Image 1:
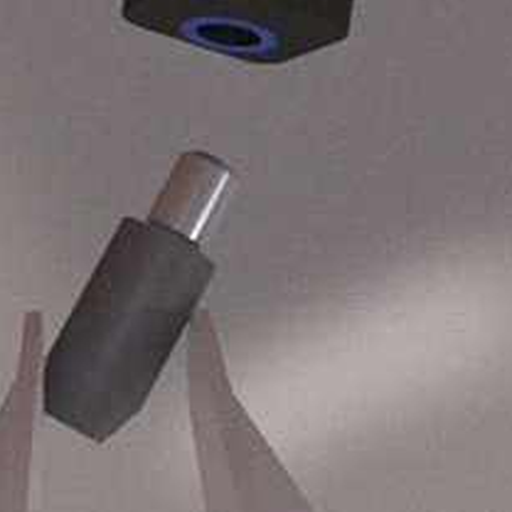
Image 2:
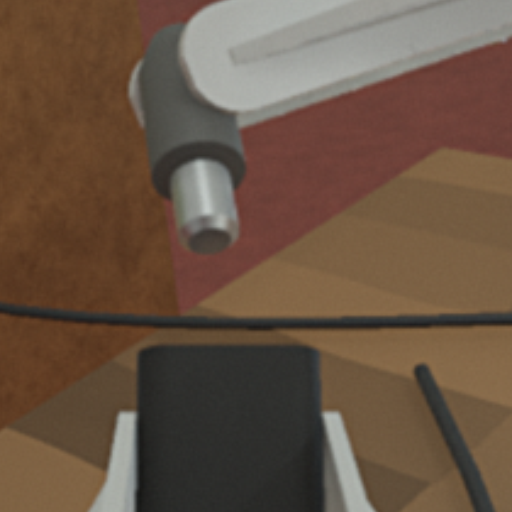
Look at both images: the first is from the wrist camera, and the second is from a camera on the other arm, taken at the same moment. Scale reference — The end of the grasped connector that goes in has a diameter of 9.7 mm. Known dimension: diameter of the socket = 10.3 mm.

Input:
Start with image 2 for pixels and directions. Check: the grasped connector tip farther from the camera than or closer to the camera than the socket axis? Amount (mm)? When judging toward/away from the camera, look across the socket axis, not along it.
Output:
Closer, 0.4 mm

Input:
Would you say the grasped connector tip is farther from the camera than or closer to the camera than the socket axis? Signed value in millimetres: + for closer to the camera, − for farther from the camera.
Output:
+0.4

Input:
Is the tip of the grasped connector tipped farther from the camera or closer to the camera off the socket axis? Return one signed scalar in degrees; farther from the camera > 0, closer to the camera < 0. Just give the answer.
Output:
-16.8

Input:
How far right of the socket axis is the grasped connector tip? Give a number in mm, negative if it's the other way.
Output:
+1.6

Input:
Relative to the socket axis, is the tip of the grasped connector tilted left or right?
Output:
Right

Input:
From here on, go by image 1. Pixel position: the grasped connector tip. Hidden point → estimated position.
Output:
(213, 161)

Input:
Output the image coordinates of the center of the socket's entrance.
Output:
(228, 35)

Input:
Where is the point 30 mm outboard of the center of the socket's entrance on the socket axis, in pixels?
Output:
(195, 225)

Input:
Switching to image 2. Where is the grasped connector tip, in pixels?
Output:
(209, 241)

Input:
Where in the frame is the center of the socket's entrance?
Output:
(199, 367)

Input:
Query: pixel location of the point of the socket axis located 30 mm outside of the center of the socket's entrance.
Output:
(199, 184)

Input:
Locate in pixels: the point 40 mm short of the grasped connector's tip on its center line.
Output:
(180, 62)

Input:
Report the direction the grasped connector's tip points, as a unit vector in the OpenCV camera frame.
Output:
[0.12, 0.80, -0.58]

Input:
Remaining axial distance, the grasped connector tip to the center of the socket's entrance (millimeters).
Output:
20.2 mm

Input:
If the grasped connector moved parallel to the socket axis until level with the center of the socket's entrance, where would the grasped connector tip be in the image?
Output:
(210, 367)

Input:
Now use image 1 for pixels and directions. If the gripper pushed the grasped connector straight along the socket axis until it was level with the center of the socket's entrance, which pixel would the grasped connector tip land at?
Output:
(235, 33)

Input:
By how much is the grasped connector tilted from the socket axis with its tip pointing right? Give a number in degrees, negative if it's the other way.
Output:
+18.2
